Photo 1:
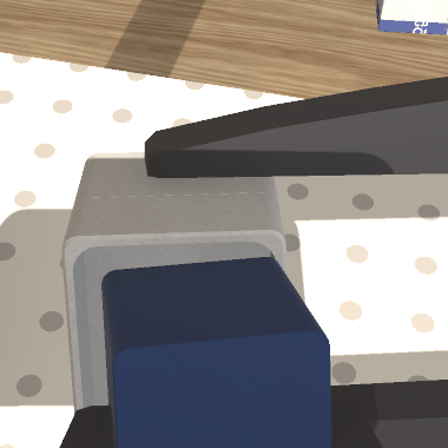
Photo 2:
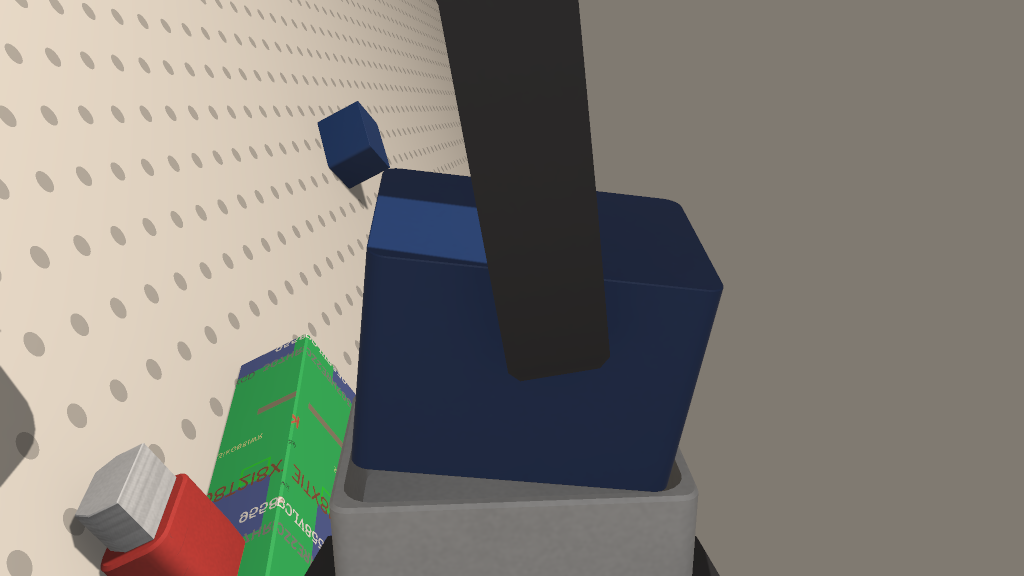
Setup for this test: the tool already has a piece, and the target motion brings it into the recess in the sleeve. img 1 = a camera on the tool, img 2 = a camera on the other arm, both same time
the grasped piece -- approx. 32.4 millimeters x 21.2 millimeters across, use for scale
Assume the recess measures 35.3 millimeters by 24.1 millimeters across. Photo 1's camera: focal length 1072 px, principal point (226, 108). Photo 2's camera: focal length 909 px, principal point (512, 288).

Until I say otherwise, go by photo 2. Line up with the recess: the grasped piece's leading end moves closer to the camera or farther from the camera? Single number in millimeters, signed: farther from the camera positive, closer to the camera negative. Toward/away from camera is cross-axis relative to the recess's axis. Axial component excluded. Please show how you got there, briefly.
Photo 2: leading end at (508, 417), recess at (509, 436)
Photo 1: leading end at (197, 392), recess at (179, 374)
Let g be the gap along the axis, d the offset away from photo 2's camera, and s the offset to the right in photo 2
s ≈ -0.1 mm
In photo 2 it looks 2.1 mm out along the axis: 0.87 g + 0.5 d = 2.1
In photo 1 it looks 2.2 mm across the axis (right is positive): -1.0 d - 0.01 s = 2.2
Solving: g = 3.7 mm, d = -2.2 mm
Answer: 2.2
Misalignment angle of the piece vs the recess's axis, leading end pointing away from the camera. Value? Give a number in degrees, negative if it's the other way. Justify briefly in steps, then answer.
If it were straight, the piece would be seen about 61° from end-on
It's seen about 54° from end-on
Its back end leans 61 - 54 = 7° closer to the camera, so its leading end points farther from the camera
Answer: 7
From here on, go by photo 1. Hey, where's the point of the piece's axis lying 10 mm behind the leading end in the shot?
(209, 430)
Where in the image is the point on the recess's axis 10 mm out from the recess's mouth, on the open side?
(177, 422)
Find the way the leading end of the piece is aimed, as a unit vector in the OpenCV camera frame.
[-0.16, -0.17, 0.97]
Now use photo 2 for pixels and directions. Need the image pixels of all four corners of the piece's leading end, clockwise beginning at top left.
(368, 352), (635, 376), (670, 494), (349, 468)
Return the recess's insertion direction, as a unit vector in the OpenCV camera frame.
[0.01, 0.94, 0.35]
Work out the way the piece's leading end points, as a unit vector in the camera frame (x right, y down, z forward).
[-0.14, 0.87, 0.47]
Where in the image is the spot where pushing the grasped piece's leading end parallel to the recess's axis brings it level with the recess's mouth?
(508, 446)
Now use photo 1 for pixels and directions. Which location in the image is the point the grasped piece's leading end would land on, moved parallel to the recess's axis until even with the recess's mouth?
(197, 375)
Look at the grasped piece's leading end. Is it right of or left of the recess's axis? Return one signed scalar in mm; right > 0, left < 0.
2.2
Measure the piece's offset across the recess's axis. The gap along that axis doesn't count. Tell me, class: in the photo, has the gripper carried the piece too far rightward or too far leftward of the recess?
It has carried it too far rightward.
